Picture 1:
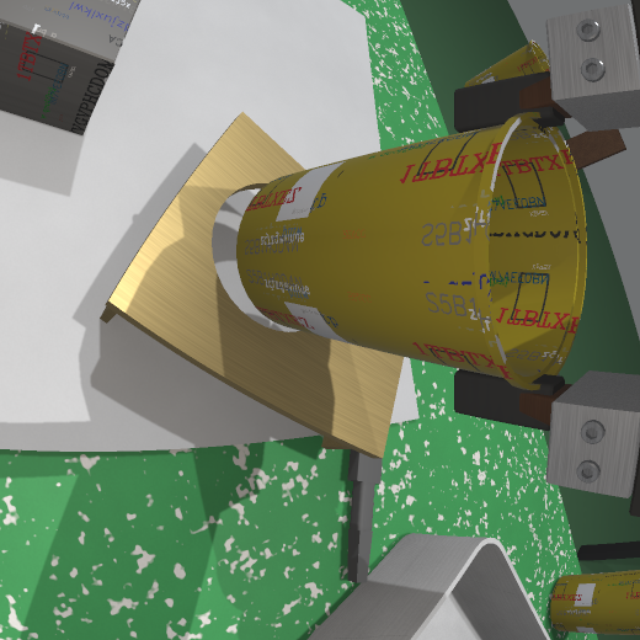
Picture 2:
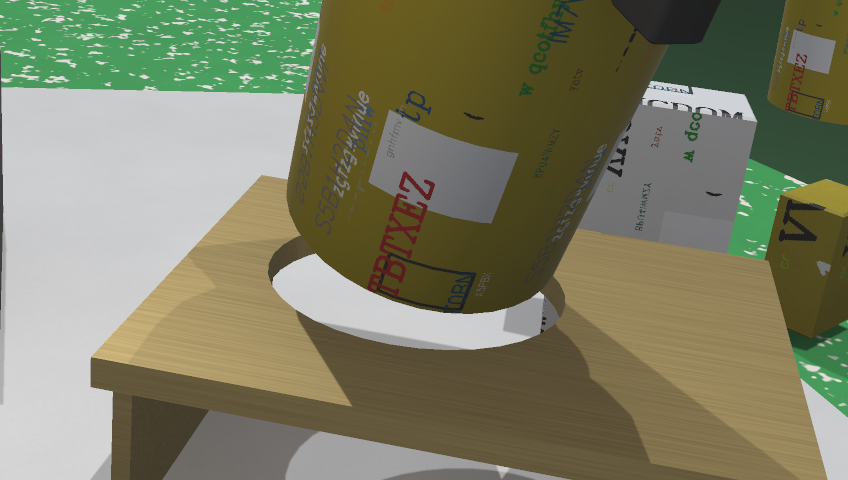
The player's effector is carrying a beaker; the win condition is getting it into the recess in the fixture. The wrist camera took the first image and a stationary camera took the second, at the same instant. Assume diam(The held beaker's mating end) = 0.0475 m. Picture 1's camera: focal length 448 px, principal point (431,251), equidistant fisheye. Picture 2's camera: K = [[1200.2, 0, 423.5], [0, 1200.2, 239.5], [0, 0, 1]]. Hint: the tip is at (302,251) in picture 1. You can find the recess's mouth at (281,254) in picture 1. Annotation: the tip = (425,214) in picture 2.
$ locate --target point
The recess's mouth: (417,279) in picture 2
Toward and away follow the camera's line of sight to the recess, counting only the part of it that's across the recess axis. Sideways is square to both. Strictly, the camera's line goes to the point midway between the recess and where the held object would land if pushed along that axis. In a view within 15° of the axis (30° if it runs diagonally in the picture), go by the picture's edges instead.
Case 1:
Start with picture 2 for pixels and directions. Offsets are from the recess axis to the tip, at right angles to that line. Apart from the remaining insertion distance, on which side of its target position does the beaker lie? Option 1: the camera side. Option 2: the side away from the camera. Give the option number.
1

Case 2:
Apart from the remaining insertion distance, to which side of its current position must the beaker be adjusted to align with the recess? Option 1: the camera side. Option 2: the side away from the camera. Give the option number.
2

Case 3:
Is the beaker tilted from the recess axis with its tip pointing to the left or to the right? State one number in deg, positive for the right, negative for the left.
-9.3

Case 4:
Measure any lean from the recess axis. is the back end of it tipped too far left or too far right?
right

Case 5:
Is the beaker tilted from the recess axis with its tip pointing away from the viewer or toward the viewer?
away

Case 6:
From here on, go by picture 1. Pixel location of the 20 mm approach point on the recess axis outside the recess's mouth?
(317,233)

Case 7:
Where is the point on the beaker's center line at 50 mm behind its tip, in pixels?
(436,251)

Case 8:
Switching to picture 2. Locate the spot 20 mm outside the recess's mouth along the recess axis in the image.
(431,172)

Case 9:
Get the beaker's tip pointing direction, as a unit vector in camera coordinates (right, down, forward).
[-0.26, 0.75, 0.61]

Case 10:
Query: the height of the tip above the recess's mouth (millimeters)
13.8 mm

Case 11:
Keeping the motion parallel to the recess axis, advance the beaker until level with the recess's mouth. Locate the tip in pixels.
(416,288)

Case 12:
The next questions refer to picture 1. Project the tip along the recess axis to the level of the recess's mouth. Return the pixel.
(278,264)

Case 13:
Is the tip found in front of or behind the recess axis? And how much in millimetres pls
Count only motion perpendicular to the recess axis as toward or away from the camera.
in front, 3.3 mm

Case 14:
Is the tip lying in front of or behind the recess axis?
in front
